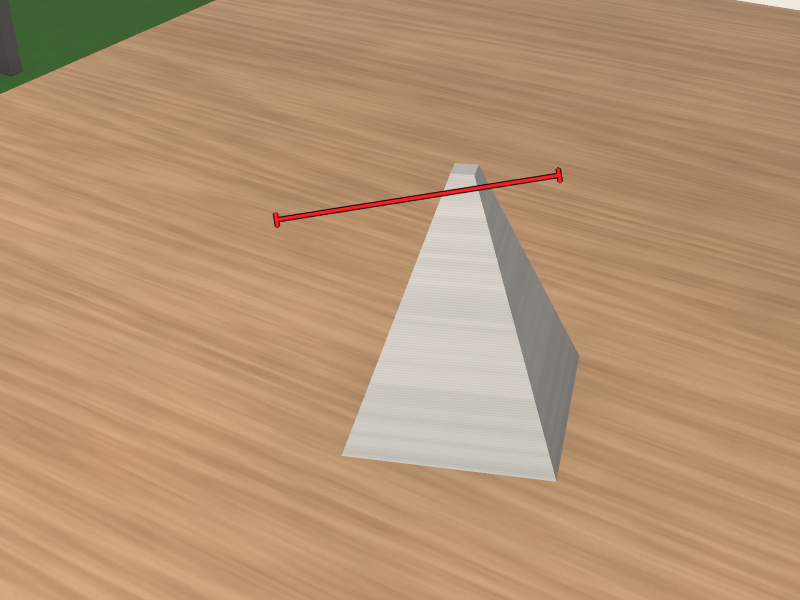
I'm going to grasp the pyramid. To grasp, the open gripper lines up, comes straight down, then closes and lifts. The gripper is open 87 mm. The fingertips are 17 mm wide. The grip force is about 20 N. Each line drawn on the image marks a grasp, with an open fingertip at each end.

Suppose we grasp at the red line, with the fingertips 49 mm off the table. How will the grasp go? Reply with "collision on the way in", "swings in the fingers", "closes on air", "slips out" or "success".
closes on air
